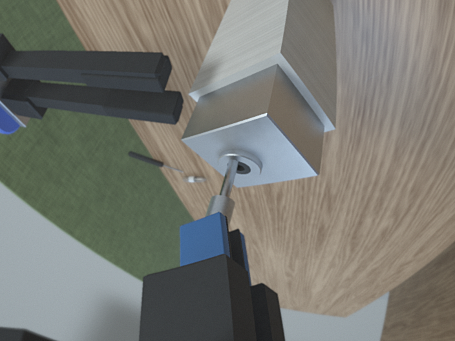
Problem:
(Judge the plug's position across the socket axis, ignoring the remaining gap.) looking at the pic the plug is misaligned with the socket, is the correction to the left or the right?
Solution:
to the right
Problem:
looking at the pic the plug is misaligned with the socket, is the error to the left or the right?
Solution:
to the left
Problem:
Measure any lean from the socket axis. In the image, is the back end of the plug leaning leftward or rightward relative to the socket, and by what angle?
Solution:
Rightward, 2.5°
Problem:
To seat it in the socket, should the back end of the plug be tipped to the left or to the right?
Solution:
left
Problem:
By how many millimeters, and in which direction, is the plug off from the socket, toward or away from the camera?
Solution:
4.5 mm toward the camera
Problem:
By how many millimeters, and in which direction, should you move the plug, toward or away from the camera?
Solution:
4.5 mm away from the camera
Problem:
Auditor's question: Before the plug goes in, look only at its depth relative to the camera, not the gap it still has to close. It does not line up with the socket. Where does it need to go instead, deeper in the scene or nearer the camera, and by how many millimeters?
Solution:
Deeper in the scene, 4.5 mm
